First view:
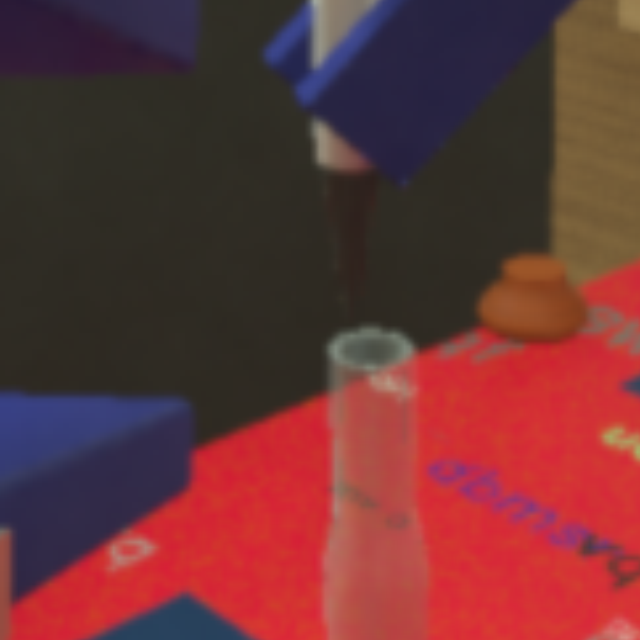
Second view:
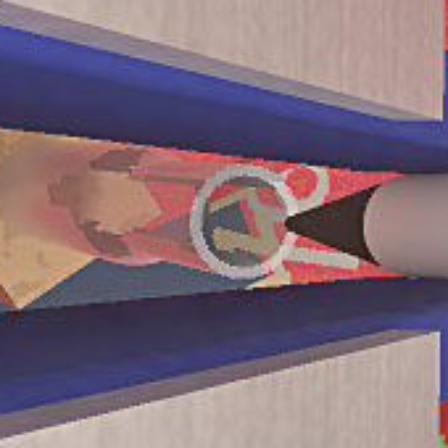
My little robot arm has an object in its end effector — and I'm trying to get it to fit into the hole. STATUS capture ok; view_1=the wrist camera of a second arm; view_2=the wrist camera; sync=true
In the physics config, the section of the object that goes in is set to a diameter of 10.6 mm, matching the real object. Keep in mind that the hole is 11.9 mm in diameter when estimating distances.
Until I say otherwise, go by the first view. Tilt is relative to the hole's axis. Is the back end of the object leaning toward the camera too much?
Yes
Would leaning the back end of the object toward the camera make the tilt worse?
Yes
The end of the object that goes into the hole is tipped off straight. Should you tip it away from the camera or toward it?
toward
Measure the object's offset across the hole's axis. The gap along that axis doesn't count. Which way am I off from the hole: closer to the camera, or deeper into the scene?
Closer to the camera.
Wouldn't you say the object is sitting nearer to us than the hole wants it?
Yes
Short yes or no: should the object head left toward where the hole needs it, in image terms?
No
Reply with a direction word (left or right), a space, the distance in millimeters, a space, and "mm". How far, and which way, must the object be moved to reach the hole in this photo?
right 3 mm
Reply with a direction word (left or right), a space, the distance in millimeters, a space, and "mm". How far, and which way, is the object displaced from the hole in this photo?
left 3 mm
